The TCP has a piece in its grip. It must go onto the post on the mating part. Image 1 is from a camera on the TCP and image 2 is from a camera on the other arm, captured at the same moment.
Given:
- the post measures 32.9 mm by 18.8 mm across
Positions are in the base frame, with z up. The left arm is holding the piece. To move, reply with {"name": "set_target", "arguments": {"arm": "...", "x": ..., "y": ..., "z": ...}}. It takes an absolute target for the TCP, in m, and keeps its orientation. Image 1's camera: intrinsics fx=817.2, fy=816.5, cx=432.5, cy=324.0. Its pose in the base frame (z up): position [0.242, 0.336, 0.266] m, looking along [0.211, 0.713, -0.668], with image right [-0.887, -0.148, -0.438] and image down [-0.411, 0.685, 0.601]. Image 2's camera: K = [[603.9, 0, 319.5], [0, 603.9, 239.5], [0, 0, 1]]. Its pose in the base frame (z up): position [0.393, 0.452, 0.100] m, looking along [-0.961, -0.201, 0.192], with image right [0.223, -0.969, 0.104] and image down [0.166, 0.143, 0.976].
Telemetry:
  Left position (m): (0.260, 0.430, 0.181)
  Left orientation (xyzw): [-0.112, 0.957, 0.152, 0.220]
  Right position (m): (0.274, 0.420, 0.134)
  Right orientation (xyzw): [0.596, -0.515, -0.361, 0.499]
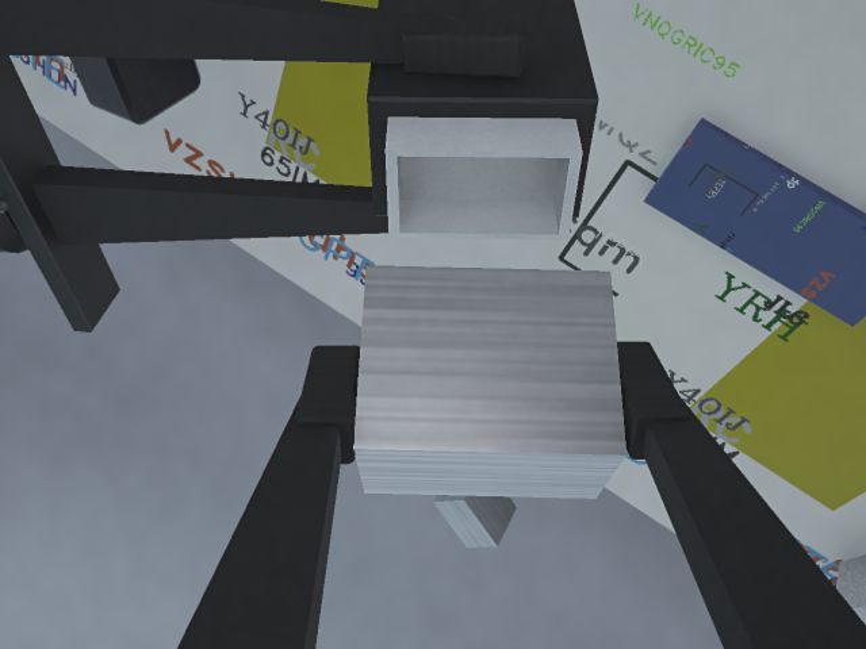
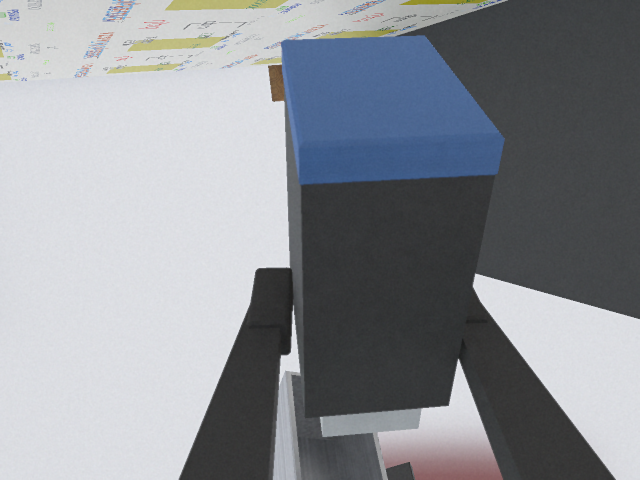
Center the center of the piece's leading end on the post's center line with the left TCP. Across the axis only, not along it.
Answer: {"name": "set_target", "arguments": {"arm": "left", "x": 0.260, "y": 0.426, "z": 0.181}}
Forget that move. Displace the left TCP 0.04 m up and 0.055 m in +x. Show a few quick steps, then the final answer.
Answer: Now at (0.260, 0.430, 0.181)
Move by (0.055, 0.000, 0.040)
x: 0.260 + 0.055 = 0.315
y: 0.430 + 0.000 = 0.430
z: 0.181 + 0.040 = 0.221
So: {"name": "set_target", "arguments": {"arm": "left", "x": 0.315, "y": 0.430, "z": 0.221}}
